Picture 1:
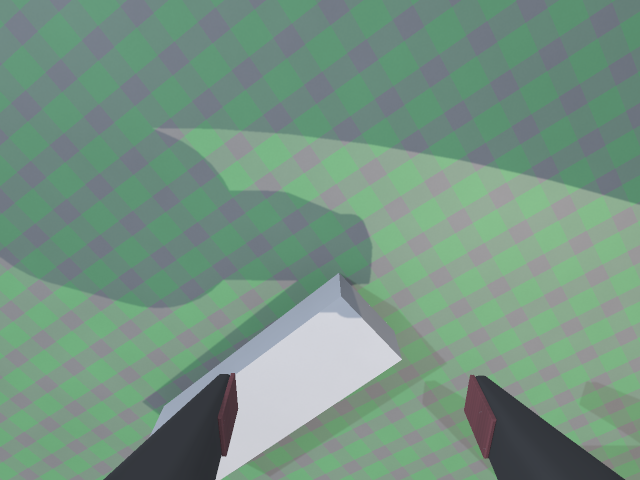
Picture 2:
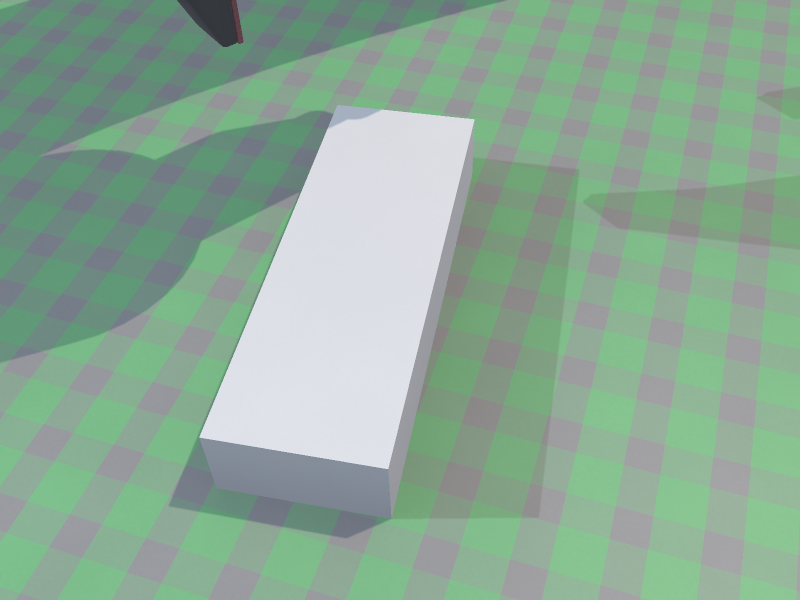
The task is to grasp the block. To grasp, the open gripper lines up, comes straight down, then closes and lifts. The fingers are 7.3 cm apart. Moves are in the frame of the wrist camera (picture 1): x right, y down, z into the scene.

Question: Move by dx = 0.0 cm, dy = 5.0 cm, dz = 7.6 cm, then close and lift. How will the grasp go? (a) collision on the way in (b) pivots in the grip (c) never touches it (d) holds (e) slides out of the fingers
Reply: a

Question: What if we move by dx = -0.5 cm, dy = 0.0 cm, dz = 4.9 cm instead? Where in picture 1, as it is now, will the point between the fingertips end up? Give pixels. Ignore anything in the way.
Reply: (331, 350)

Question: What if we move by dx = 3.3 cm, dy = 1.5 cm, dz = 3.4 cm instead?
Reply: (426, 397)

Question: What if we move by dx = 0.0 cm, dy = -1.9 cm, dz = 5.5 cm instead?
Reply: (342, 304)
